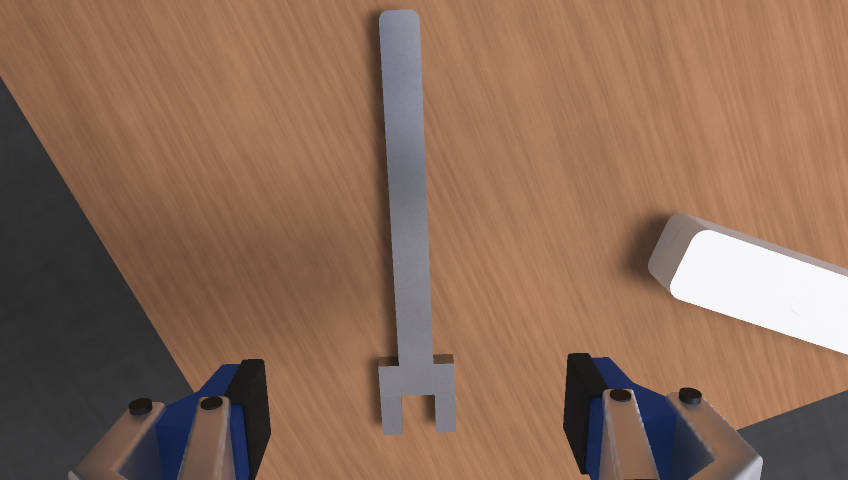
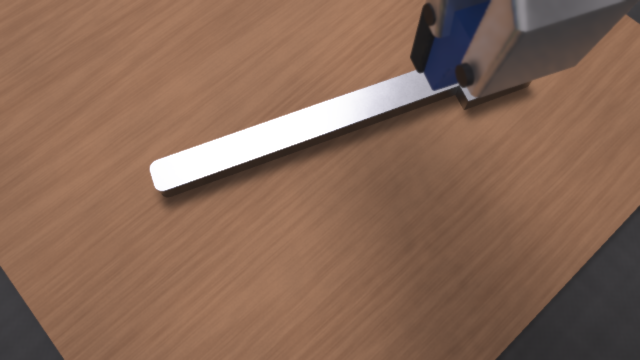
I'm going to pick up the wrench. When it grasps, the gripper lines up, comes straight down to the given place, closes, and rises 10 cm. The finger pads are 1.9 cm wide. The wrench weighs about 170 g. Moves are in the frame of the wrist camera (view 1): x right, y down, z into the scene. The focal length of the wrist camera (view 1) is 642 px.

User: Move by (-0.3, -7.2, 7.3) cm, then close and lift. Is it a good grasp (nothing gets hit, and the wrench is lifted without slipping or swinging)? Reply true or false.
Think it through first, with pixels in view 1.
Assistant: Open fingertips: (308, 152) and (513, 149)
Their height above the table: 0.5 cm
Way in: clear.
The fingers overlap it by 0.4 cm from their tips.
Width at the pads: 1.3 cm
Once gripped, the pads press on it head-on.
Weight: about 170 g
Center of mass: (411, 259), 4.2 cm horizontally from the middle of where it's gripped
The pads can hold that.
Answer: true

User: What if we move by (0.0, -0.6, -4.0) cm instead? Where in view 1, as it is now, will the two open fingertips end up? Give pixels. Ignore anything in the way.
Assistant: (217, 417) and (610, 410)

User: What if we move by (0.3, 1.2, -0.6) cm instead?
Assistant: (275, 452) and (582, 446)

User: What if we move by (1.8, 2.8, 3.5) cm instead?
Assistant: (355, 461) and (599, 456)

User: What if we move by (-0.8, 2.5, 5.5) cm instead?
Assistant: (284, 429) and (505, 425)

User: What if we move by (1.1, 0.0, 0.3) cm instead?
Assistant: (312, 394) and (603, 388)
